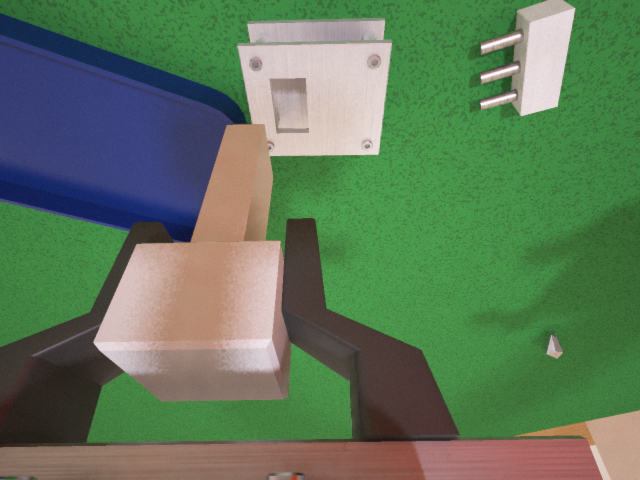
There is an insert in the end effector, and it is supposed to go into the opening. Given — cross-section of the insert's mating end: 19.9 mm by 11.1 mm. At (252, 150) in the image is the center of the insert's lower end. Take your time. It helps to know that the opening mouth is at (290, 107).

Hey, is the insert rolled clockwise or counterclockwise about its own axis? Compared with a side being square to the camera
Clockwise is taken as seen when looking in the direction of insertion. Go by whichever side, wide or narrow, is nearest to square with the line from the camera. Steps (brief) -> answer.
Across its tip, its midline runs from (238, 151) to (265, 150)
Square to the camera, that would run from (238, 147) to (265, 154)
So it's rolled about 19° counterclockwise
Answer: counterclockwise

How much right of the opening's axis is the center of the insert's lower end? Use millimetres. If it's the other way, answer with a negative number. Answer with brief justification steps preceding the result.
Tip at (252, 150), opening at (290, 107)
Gap along the axis ≈ 31.8 mm
Pushed straight in, it lands at (264, 101)
Its miss has a component of 26.6 px left
Scale that way ≈ 2.69 px/mm
Offset = 26.6 / 2.69 = 9.9 mm
Answer: -9.9

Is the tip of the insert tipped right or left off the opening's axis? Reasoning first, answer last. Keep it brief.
Tip at (252, 150)
50 mm back along its center line: (225, 282)
If it were straight, that would be at (219, 281)
The difference has a component of 6.1 px right
At about 4.62 px/mm, that's 6.1 / 4.62 = 1.3 mm
Its tail end leans asin(1.3 / 50) = 1° that way, so its tip points left
Answer: left

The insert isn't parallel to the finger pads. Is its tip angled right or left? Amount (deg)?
0°

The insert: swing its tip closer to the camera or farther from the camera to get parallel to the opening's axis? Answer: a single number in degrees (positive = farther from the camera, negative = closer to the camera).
0

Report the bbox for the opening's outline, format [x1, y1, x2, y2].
[269, 78, 309, 133]

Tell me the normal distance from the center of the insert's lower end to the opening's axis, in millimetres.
9.9 mm

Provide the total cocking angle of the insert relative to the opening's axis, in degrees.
2°
